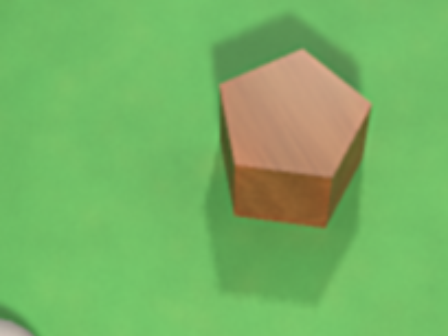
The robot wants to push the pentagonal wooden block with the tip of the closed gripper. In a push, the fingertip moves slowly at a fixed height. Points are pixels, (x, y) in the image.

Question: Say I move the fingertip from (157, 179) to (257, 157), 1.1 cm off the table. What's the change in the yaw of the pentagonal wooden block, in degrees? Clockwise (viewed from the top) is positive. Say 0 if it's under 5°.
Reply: 0
